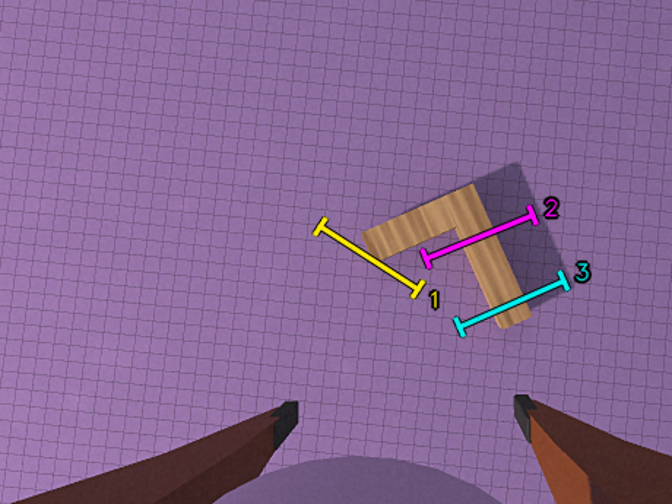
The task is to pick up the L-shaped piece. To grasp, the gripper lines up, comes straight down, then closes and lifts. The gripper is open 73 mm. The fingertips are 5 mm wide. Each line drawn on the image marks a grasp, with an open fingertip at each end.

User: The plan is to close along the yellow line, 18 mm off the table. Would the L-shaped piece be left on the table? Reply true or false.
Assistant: true
